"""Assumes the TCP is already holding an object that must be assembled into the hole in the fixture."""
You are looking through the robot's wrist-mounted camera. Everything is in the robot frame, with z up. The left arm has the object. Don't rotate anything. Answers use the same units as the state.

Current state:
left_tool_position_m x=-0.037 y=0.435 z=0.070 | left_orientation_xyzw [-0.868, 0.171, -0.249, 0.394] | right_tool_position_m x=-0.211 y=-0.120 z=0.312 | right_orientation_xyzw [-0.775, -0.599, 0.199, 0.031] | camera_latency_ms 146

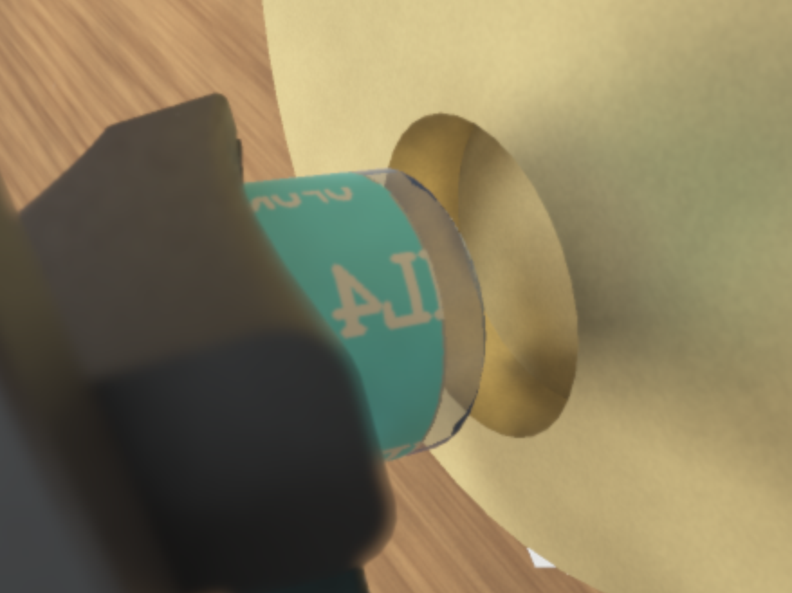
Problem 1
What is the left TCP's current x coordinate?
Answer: -0.037 m

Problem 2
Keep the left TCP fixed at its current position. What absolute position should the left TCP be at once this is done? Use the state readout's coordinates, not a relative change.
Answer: x=-0.037 y=0.435 z=0.070
